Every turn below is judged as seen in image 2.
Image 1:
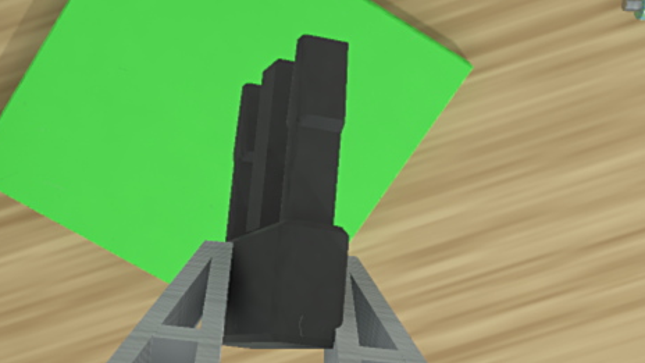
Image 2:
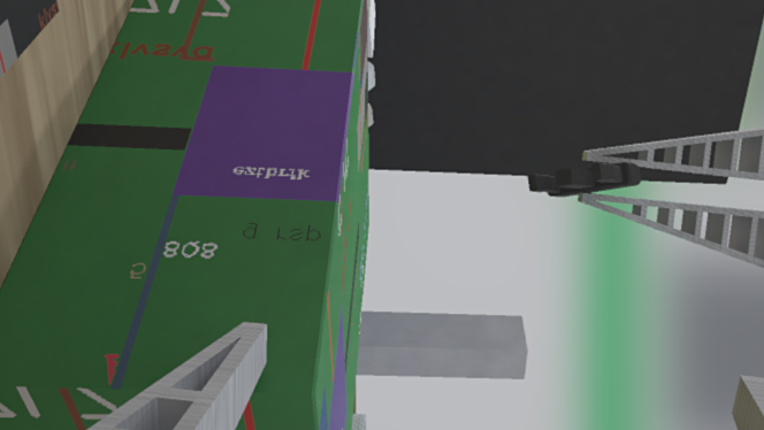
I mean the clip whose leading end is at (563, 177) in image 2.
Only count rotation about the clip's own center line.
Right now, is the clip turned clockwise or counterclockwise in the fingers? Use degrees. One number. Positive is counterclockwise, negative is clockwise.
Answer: +15

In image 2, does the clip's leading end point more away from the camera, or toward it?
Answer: toward

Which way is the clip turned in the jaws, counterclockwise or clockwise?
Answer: counterclockwise
